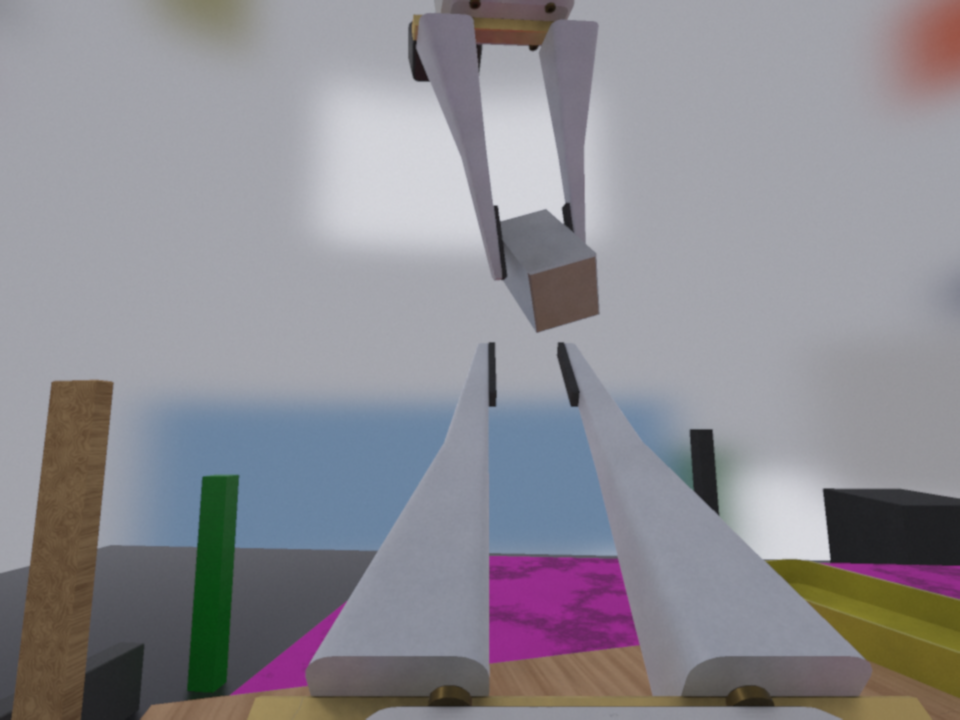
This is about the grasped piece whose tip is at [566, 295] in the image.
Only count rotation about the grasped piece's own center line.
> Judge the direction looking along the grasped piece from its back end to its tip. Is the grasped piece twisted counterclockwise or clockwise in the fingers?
Clockwise

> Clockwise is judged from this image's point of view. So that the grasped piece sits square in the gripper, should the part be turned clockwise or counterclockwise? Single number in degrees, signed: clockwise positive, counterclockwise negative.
13

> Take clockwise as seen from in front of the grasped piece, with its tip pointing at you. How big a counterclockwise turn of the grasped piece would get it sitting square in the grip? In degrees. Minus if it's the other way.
-13

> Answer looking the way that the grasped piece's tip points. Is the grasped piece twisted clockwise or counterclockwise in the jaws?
Clockwise
